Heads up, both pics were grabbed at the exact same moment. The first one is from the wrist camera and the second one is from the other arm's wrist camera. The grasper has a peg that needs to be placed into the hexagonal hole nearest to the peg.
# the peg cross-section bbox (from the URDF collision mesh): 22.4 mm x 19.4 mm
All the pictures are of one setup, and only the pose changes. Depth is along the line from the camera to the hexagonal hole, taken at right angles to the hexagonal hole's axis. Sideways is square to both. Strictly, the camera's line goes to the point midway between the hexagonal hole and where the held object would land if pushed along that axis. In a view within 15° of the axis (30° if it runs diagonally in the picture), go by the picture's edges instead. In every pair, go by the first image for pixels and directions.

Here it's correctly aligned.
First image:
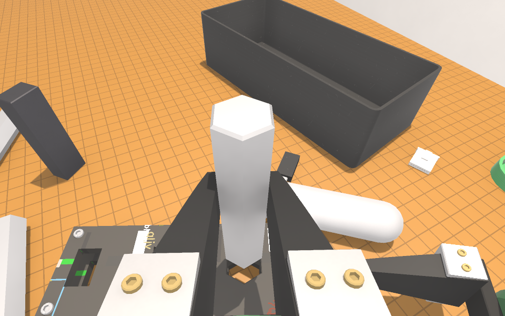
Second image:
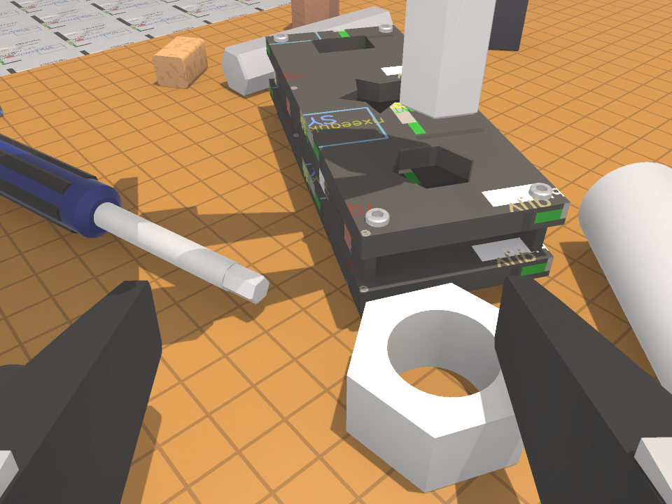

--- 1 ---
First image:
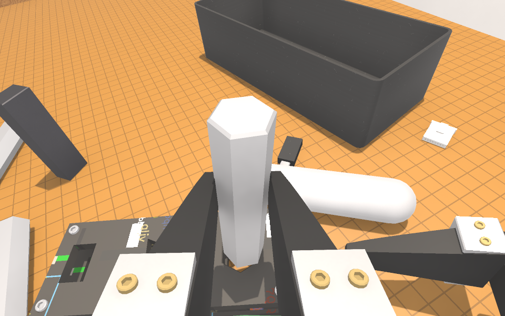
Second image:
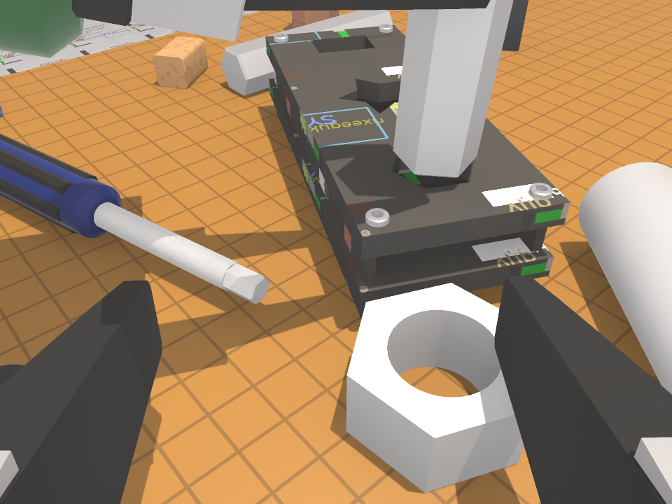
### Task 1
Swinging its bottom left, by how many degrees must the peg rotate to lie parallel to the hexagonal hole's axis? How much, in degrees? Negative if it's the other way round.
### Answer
-6
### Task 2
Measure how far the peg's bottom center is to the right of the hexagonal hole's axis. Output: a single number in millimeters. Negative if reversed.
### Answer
2
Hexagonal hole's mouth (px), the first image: (240, 251)
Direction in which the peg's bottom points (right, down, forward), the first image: [-0.01, 0.68, 0.74]

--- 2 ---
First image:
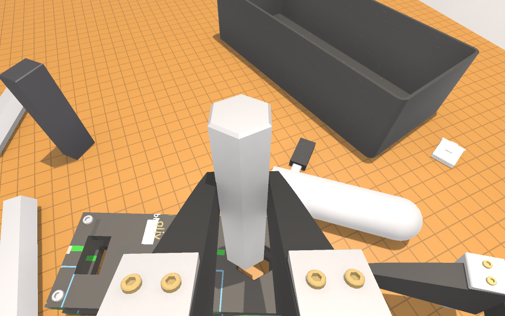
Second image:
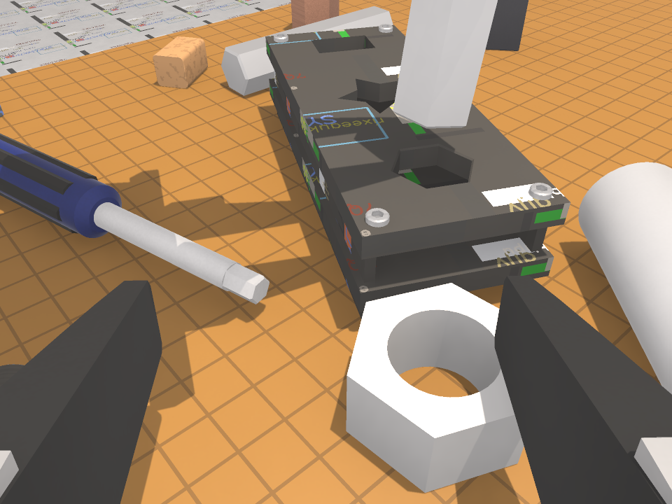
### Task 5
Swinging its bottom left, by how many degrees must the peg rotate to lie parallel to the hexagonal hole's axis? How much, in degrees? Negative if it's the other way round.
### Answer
1
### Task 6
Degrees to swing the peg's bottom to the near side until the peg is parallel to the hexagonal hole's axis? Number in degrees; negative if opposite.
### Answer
-7
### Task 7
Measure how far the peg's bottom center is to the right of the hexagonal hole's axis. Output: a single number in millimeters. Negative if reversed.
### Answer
-5
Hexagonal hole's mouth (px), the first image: (254, 258)
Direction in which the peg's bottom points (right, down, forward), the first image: [0.01, 0.69, 0.73]

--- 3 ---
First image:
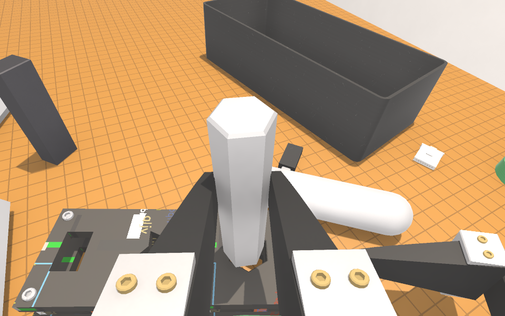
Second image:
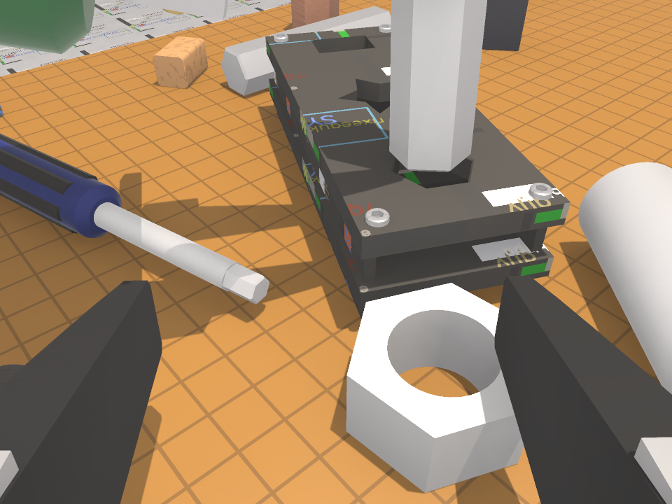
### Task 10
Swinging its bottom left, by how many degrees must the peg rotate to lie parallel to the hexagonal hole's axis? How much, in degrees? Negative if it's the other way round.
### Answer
2
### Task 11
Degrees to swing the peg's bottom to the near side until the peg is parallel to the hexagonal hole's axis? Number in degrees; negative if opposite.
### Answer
2
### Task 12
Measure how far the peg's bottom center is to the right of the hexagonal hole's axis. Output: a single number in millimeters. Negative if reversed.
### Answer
-2
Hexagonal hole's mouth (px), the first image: (248, 250)
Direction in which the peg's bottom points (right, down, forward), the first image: [-0.01, 0.68, 0.74]

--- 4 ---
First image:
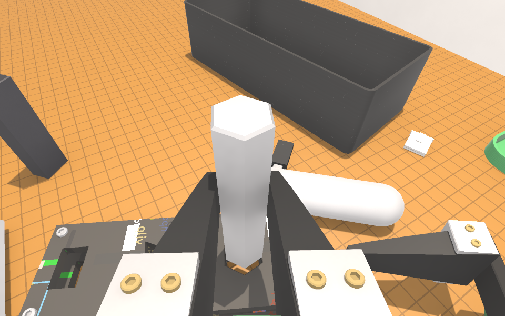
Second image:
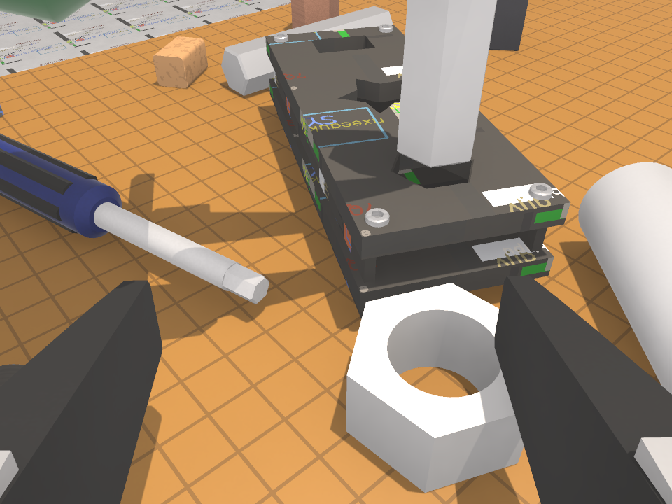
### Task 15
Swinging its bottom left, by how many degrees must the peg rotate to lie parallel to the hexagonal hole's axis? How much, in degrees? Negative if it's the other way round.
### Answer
0
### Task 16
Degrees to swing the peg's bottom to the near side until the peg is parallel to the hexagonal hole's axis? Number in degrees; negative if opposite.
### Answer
0
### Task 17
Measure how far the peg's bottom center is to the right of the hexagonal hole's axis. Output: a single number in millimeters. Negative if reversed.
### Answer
0
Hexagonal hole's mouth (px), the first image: (243, 253)
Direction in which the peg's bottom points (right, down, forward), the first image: [-0.01, 0.68, 0.74]

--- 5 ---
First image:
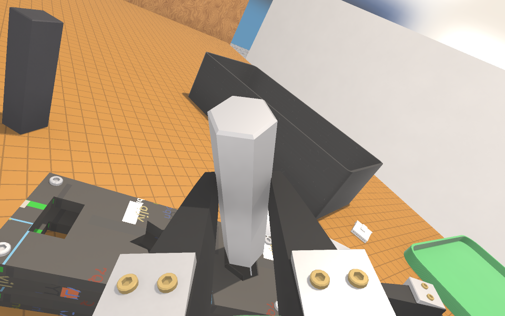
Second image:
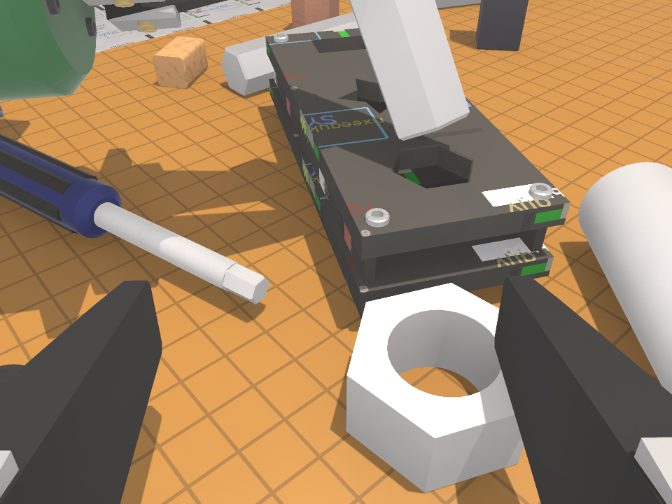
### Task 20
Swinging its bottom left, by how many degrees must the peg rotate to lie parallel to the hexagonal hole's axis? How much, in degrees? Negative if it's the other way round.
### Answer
14
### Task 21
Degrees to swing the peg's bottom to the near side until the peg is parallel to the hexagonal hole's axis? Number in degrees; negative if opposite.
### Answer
27
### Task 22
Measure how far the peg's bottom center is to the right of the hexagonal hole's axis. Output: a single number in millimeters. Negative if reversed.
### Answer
-3
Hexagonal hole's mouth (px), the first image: (241, 261)
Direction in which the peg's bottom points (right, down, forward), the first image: [-0.01, 0.68, 0.74]
